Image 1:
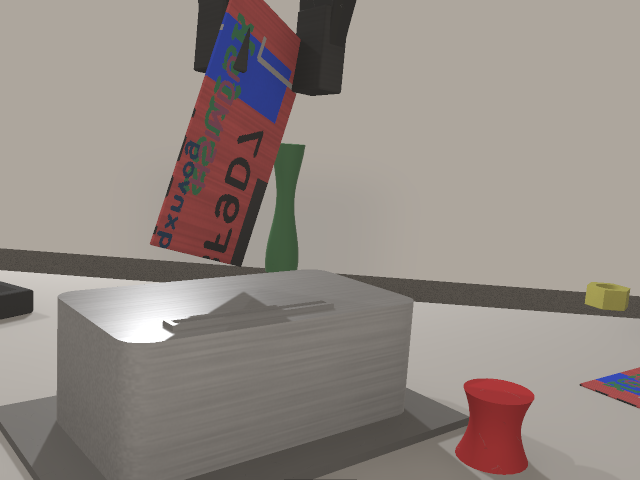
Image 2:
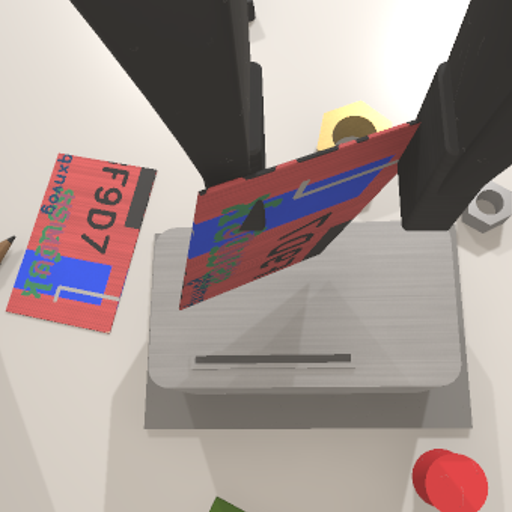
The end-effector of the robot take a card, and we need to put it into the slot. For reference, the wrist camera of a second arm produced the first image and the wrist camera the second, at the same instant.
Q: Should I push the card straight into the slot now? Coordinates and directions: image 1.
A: Not yet. Swing the card's rear end 15.0° left and 9.3° to the near side, pivoting on its leading end. Twist it 25.6° clockwise, as seen from its rear end. Shift the card 18.4 mm right and 19.1 mm to the near side. Then push it straight in.
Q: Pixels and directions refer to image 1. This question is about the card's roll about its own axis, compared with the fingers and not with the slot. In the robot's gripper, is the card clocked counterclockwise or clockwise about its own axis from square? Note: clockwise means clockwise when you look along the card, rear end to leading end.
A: counterclockwise
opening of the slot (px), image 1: (255, 310)
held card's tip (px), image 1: (200, 257)
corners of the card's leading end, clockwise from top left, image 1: (152, 245), (237, 266), (239, 266), (154, 246)
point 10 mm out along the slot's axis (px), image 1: (256, 279)
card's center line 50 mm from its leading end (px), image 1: (245, 116)
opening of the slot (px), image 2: (272, 359)
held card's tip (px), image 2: (252, 280)
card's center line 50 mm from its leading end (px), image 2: (289, 224)
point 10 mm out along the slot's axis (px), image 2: (269, 355)
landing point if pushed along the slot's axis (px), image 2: (256, 289)
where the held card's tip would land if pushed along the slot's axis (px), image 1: (198, 294)
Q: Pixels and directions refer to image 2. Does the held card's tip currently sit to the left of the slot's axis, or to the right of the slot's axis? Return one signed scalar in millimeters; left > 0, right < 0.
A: 5.8
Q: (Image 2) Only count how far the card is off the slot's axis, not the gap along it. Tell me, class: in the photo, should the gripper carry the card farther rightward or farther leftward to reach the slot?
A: It should carry it farther rightward.
